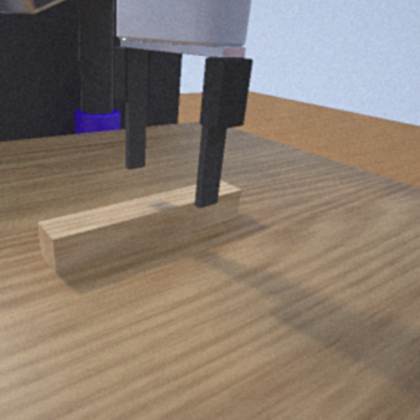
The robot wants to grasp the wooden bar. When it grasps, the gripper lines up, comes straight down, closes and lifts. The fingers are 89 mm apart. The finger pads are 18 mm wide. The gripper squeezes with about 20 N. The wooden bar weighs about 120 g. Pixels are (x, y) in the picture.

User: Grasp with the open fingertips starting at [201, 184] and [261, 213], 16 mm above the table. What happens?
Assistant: It's held firmly, and lifts cleanly.
